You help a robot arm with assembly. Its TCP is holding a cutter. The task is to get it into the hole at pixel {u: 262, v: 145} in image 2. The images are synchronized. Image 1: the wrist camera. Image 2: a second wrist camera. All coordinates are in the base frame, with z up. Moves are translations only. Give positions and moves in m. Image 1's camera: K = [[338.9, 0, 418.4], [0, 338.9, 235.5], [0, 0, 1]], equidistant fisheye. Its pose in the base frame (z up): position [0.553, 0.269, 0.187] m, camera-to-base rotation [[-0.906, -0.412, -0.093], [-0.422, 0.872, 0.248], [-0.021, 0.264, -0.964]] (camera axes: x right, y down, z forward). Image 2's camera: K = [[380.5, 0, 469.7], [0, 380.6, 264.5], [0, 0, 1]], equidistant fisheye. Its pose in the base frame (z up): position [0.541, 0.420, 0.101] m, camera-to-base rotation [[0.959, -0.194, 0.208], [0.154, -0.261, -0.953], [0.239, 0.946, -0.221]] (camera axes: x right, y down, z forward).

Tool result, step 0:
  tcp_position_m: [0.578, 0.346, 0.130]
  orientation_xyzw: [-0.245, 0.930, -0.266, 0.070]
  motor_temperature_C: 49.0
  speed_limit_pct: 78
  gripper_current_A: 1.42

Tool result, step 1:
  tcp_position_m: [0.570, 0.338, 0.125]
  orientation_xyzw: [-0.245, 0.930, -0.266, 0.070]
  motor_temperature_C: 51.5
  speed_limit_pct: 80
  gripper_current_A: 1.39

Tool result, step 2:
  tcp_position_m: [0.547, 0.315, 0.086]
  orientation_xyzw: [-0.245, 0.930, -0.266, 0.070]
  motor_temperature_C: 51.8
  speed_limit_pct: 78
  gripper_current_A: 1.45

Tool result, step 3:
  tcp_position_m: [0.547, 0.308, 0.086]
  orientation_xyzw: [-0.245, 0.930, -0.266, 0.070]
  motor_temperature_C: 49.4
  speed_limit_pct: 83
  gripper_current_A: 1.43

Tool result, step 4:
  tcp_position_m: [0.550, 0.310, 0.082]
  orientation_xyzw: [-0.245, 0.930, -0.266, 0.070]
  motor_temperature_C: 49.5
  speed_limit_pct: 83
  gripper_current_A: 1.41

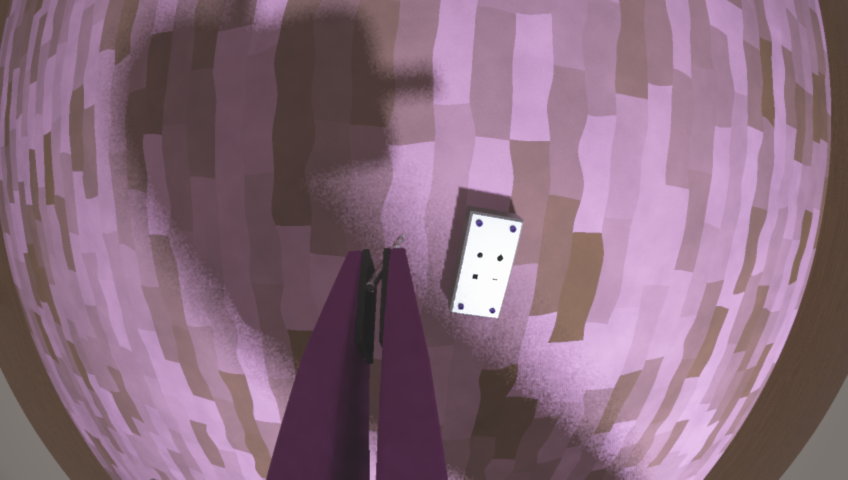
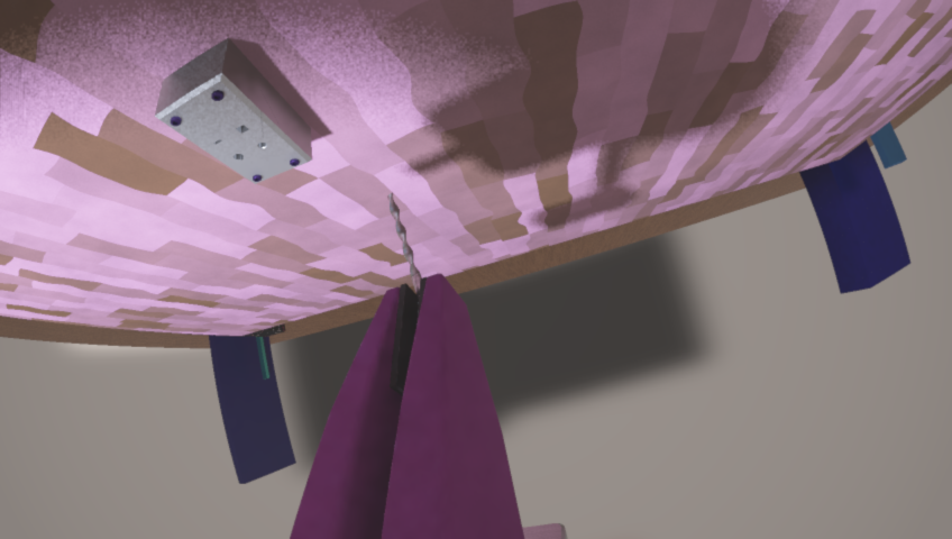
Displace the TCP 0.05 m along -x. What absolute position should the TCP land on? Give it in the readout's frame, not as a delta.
[0.500, 0.310, 0.082]
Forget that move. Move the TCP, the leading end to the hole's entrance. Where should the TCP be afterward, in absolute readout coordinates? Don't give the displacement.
[0.507, 0.311, 0.052]
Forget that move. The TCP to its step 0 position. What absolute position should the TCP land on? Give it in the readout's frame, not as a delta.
[0.578, 0.346, 0.130]
